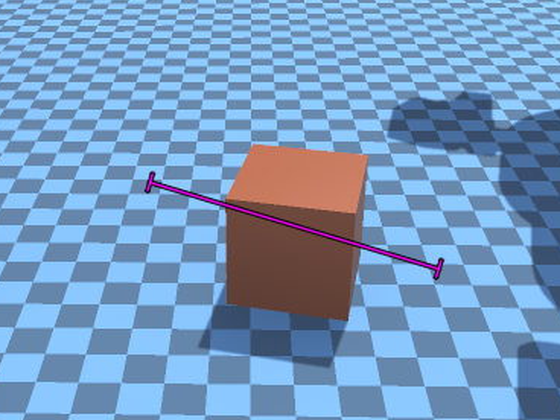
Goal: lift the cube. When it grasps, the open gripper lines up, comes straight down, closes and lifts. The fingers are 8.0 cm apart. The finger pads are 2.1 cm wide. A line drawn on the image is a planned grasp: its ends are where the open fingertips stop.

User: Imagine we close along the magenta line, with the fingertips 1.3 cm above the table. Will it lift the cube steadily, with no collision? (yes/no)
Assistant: yes
